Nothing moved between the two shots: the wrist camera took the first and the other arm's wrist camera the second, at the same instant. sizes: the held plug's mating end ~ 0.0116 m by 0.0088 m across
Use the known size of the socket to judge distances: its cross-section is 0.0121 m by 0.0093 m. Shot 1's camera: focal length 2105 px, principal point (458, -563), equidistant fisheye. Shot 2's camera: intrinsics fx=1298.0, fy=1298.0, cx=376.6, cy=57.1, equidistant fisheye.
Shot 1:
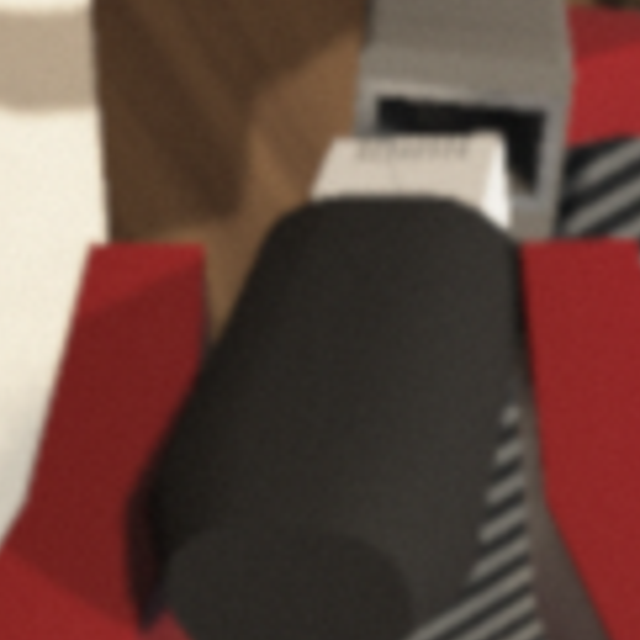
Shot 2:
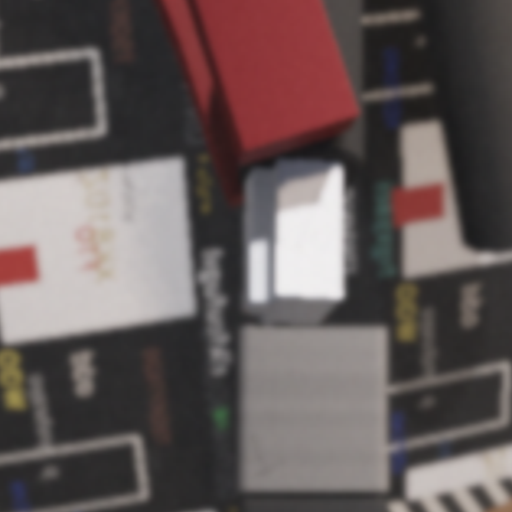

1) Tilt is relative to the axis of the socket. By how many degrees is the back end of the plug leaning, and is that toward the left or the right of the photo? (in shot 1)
7°, toward the left.

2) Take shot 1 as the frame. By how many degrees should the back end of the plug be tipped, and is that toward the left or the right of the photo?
7°, toward the right.

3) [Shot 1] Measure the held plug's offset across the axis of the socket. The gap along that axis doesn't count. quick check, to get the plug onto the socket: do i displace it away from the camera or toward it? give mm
toward the camera, 1 mm

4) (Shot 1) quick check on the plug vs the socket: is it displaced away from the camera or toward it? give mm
away from the camera, 1 mm

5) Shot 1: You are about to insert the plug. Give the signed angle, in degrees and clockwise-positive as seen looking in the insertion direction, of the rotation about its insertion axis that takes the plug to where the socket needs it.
+12°

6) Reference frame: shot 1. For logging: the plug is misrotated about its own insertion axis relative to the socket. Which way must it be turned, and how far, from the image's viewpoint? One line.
clockwise 12 degrees

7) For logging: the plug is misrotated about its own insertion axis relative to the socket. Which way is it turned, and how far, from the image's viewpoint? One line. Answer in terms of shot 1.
counterclockwise 12 degrees

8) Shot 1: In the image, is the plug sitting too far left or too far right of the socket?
Left

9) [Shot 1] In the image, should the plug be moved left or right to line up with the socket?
Right
